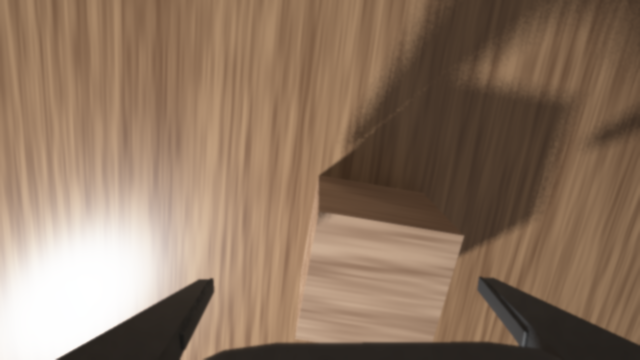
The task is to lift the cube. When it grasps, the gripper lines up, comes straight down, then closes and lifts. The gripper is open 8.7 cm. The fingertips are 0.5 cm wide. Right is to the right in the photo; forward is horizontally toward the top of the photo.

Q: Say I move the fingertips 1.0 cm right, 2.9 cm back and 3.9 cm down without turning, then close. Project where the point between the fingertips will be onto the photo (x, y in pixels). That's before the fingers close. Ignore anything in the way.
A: (360, 295)

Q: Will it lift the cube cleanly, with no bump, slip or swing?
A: No
